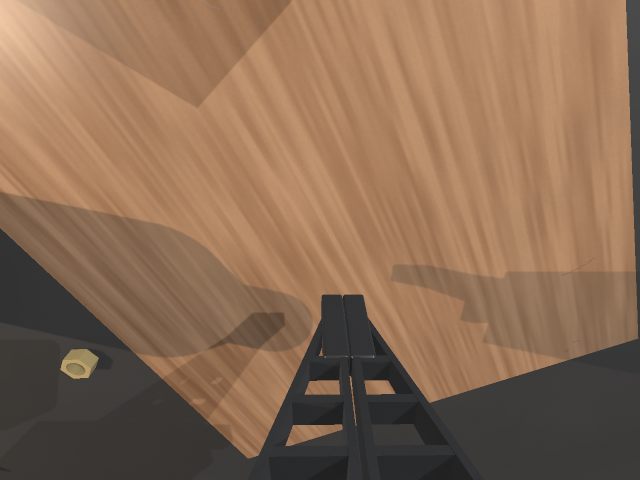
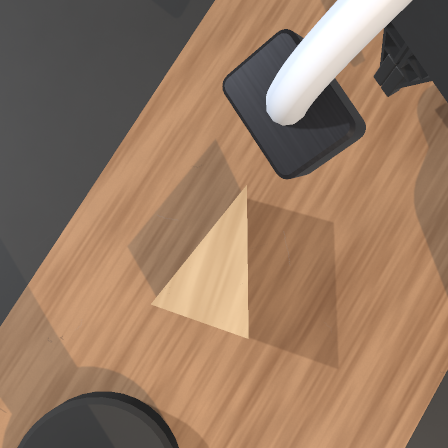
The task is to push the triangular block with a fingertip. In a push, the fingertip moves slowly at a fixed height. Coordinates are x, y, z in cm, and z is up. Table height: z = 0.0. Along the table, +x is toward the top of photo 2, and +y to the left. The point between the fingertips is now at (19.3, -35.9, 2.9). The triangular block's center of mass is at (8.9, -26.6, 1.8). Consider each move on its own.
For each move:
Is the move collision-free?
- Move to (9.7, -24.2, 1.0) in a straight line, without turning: No
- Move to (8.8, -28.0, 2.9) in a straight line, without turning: No
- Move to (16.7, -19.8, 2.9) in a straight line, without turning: Yes
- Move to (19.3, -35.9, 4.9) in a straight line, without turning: Yes
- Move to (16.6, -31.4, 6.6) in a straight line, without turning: Yes
